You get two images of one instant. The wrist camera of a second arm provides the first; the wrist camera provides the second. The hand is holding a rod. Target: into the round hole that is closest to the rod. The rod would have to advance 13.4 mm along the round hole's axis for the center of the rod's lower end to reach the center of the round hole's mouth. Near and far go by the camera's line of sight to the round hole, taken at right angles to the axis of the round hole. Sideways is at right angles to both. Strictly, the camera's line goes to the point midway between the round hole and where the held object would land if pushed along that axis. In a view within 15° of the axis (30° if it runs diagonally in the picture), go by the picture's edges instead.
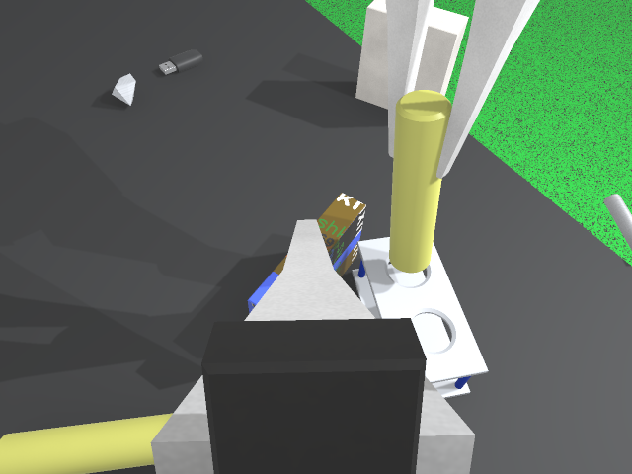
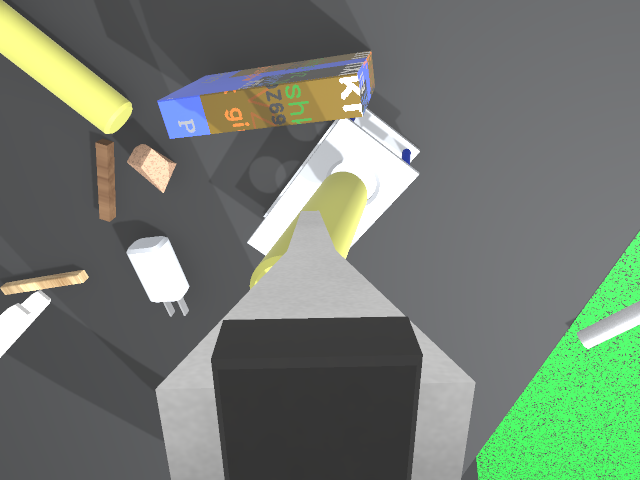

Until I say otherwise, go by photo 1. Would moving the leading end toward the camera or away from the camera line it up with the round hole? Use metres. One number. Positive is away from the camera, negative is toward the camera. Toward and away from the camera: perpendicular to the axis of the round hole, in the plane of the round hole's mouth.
0.0024

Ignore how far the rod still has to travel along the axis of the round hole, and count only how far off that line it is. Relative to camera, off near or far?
Near

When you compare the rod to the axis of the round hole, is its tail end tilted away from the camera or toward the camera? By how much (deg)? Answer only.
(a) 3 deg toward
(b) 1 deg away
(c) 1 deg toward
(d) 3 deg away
d

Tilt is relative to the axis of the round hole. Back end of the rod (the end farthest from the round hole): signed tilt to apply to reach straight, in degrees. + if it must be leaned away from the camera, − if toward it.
-3°

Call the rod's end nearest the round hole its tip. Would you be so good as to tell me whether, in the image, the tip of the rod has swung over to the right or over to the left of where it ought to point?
It has swung 9° over to the right.

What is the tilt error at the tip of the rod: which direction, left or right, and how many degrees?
Right, 9°
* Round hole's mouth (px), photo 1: [407, 268]
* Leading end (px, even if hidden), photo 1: [409, 258]
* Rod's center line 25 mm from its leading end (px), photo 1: [412, 231]
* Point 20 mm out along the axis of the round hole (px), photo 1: [414, 250]
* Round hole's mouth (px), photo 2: [352, 184]
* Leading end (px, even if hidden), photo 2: [343, 194]
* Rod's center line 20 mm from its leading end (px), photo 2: [337, 206]
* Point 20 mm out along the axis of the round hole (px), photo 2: [346, 200]
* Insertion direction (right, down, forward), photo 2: [0.20, -0.51, 0.84]
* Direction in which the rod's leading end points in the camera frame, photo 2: [0.20, -0.37, 0.91]
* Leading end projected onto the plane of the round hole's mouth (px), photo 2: [347, 183]
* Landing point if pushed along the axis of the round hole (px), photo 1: [405, 270]

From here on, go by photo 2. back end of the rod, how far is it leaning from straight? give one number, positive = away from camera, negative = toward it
-9°

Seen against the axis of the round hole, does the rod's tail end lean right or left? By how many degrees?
Left, 3 deg
